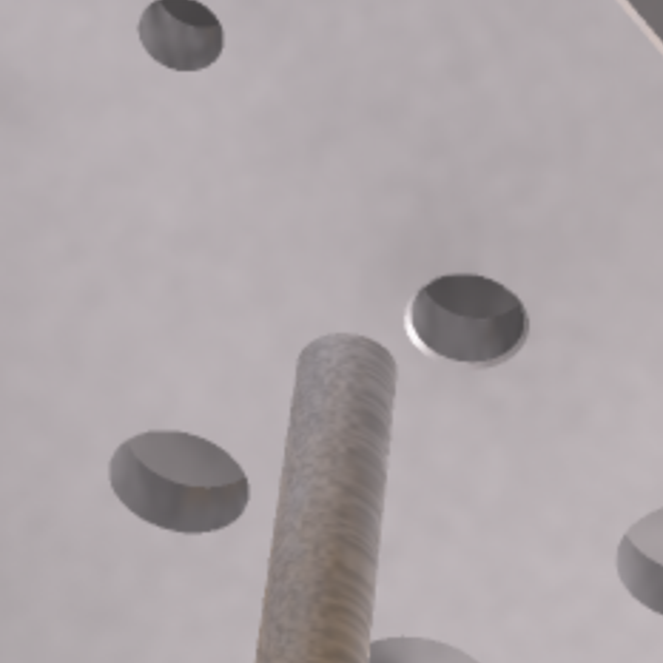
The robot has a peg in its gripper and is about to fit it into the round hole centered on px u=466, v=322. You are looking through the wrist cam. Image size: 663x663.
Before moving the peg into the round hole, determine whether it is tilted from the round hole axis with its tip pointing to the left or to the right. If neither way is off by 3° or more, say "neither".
left

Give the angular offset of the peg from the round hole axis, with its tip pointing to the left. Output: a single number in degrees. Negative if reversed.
4

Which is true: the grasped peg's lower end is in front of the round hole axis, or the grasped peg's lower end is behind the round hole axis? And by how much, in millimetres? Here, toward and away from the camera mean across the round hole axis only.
8.7 mm in front

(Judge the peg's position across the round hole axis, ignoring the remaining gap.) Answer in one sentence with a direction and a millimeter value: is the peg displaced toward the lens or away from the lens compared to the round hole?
It is displaced 8.7 mm toward the lens.

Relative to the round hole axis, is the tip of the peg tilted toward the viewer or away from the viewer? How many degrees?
4° toward

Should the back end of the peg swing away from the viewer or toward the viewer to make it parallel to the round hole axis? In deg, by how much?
4° toward

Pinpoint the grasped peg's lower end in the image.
[347, 369]

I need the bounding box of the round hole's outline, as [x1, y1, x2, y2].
[409, 277, 523, 365]

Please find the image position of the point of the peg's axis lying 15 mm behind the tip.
[327, 535]

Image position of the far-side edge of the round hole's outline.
[457, 364]

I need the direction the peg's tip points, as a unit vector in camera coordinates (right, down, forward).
[0.11, -0.76, 0.64]

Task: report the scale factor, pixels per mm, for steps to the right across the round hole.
12.9

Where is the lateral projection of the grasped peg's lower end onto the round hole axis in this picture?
[439, 477]

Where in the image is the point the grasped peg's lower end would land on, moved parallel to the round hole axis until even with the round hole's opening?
[382, 216]

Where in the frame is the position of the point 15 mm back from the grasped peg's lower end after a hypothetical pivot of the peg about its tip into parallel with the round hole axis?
[311, 522]
